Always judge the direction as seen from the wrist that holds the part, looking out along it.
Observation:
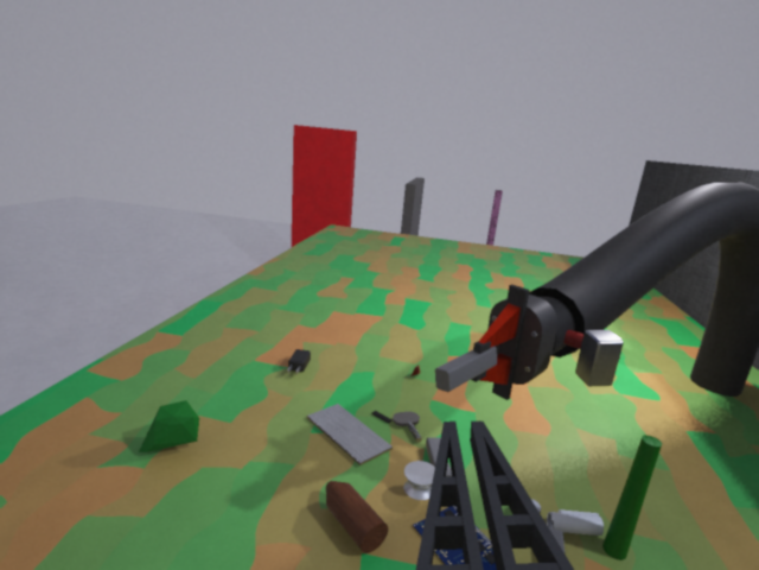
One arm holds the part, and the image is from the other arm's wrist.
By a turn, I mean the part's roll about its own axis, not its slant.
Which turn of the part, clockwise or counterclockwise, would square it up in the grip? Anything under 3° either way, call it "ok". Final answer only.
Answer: Counterclockwise

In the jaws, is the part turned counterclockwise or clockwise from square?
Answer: Clockwise

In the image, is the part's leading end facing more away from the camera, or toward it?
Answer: Toward
